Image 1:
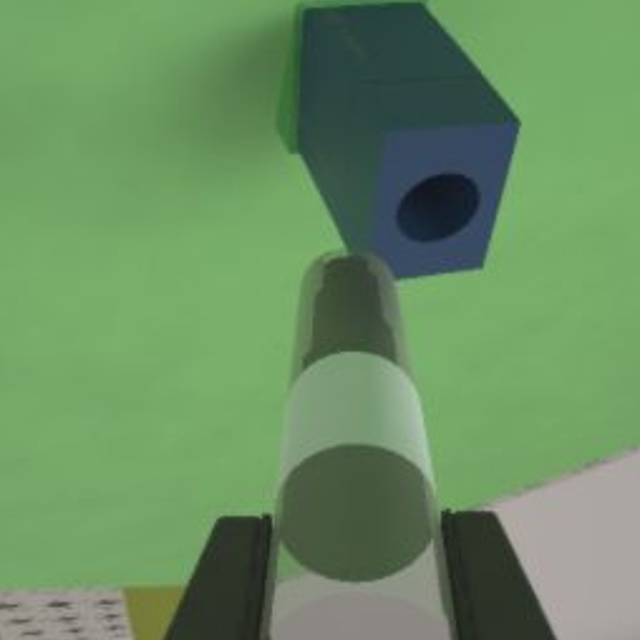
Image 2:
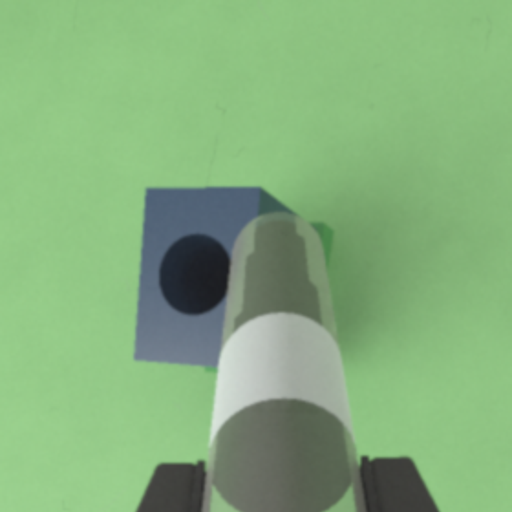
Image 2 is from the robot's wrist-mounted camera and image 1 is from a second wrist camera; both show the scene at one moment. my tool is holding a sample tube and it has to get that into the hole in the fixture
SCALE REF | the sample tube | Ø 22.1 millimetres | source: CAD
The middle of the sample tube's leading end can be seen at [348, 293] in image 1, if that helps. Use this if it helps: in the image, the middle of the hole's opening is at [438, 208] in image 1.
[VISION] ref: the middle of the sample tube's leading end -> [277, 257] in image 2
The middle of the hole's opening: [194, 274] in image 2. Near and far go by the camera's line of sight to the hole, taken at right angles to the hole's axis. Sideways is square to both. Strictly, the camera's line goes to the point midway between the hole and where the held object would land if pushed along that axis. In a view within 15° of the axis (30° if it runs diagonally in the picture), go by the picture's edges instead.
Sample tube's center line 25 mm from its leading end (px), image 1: [350, 332]
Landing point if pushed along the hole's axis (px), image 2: [301, 269]
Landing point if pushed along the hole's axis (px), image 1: [319, 231]
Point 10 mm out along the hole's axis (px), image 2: [180, 270]
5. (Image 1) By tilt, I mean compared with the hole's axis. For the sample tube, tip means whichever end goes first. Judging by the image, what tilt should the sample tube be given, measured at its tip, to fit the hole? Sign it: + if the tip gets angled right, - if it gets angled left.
-4.0°
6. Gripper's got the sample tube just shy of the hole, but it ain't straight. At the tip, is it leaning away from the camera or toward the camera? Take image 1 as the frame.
Away
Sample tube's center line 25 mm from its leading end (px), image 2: [278, 295]
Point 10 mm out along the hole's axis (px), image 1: [453, 234]
